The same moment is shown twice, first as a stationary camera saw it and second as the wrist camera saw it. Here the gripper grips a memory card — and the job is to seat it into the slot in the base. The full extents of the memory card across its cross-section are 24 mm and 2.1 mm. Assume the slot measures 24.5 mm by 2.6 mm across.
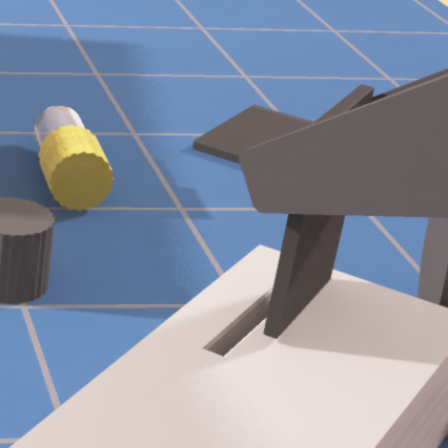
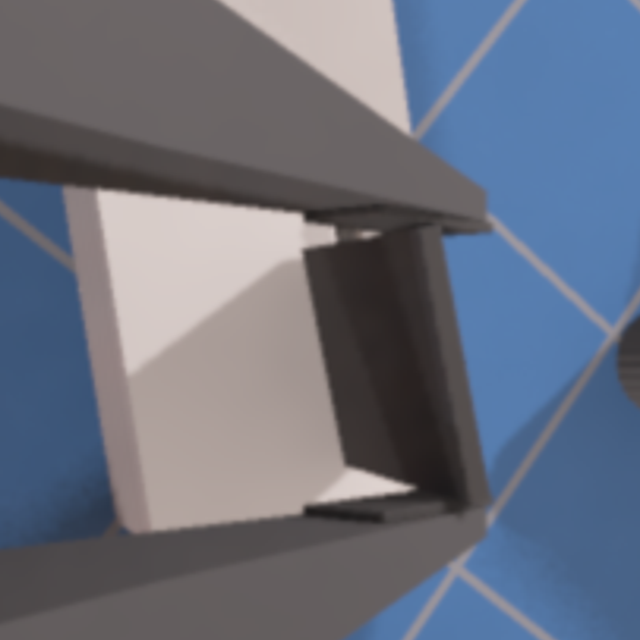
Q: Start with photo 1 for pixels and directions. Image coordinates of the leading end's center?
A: (298, 306)

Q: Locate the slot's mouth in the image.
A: (251, 318)

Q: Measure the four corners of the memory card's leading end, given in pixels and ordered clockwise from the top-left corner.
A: (317, 276), (330, 280), (276, 340), (262, 335)

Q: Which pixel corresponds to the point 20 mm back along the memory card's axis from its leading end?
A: (325, 184)

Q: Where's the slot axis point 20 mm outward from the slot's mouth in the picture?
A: (273, 194)

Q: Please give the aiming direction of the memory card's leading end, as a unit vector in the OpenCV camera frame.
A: [-0.09, 0.92, 0.39]

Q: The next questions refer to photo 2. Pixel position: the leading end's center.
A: (331, 356)

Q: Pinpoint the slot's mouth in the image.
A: (355, 286)

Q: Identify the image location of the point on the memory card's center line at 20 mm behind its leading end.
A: (401, 362)

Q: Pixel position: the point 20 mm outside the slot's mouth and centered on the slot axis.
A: (431, 274)

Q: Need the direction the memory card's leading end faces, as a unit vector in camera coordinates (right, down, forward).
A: [-0.41, -0.03, 0.91]

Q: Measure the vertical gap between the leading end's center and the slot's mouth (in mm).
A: 0.5 mm

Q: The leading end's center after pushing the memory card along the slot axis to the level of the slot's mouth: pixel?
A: (329, 356)

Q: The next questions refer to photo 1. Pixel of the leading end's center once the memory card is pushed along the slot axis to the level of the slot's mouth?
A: (297, 309)

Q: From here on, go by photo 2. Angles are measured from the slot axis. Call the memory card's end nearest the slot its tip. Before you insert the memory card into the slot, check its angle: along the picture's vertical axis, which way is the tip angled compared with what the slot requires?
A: Up

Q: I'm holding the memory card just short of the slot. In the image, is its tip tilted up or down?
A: Up

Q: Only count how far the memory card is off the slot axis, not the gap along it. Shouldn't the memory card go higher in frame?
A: Yes

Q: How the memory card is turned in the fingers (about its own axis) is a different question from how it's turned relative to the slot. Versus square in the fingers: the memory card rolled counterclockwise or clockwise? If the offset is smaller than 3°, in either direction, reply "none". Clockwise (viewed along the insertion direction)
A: counterclockwise

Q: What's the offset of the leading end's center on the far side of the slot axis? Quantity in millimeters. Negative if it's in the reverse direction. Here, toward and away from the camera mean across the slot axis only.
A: -3.7

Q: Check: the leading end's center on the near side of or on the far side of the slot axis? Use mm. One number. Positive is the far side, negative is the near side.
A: -3.7

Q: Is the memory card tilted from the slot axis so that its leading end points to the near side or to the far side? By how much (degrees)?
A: far side, 1°

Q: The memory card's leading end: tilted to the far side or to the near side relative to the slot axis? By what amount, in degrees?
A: far side, 1°

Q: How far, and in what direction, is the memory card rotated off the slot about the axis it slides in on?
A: 3 degrees counterclockwise

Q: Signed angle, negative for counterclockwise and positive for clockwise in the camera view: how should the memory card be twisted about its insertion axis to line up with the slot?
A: 3°

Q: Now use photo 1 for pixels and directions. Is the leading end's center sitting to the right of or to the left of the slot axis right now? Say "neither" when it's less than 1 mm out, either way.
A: right

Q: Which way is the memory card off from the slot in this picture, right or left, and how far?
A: Right, 6.2 mm
